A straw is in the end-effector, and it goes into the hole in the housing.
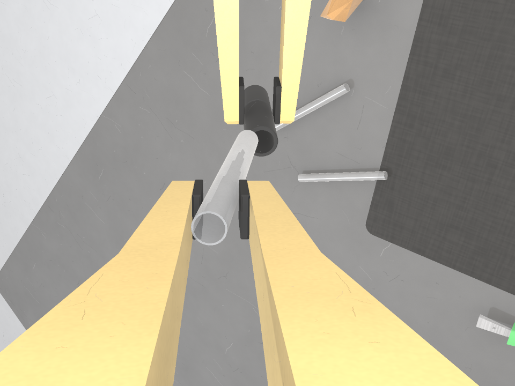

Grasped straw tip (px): (247, 140)
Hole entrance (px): (261, 142)
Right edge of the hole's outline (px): (274, 140)
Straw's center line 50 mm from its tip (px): (232, 175)
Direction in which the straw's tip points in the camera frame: [0.08, -0.30, 0.95]
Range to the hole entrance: 22.5 cm
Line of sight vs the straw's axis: 13°
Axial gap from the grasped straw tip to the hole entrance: 3.0 mm
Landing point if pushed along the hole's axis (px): (247, 137)
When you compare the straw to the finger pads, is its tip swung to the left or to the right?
Right
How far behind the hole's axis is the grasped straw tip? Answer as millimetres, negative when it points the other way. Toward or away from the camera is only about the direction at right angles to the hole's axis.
-2.8
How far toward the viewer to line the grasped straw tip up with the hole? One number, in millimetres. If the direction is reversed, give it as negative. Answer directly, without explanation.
-2.8
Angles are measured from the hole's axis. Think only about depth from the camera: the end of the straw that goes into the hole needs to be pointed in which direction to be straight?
Toward the camera
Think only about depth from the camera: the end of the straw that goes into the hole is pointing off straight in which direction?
Away from the camera
